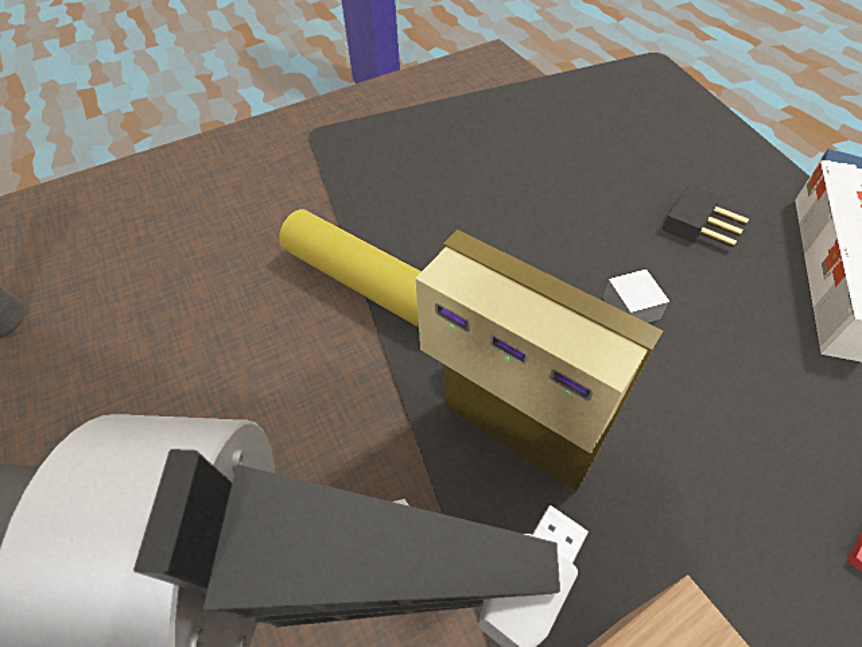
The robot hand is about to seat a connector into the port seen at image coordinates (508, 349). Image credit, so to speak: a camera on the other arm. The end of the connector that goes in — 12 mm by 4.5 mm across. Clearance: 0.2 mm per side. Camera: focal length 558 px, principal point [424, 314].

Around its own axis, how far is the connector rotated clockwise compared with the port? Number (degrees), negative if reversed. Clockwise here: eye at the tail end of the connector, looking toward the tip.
4
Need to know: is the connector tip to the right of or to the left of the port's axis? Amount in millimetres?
right, 42 mm
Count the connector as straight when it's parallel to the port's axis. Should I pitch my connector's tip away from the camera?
No.
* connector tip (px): [566, 521]
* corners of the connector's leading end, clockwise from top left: [550, 504], [589, 531], [583, 537], [545, 511]
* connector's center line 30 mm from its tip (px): [514, 616]
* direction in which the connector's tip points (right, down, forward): [0.58, -0.55, 0.61]
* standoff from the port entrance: 38 mm
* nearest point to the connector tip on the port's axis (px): [442, 434]
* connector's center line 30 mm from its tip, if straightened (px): [509, 619]
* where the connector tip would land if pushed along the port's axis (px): [625, 420]
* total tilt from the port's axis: 10°
